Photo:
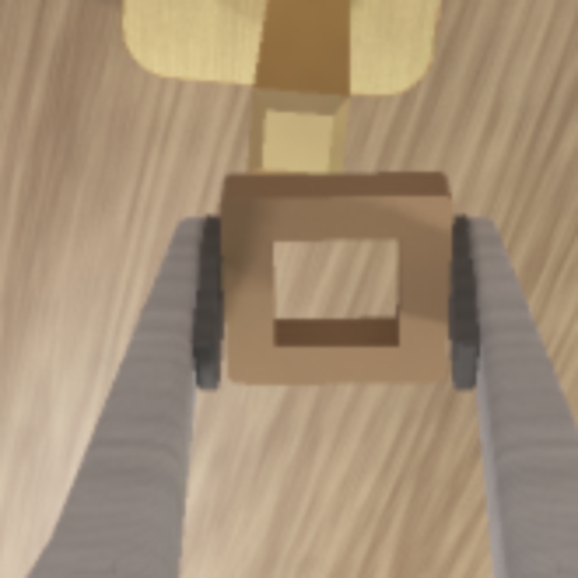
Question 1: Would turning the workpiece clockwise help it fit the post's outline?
Yes.
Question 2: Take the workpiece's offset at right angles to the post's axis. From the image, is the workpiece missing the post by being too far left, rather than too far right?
No
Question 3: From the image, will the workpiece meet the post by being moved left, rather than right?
Yes
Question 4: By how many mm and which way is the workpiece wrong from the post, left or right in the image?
5.4 mm right
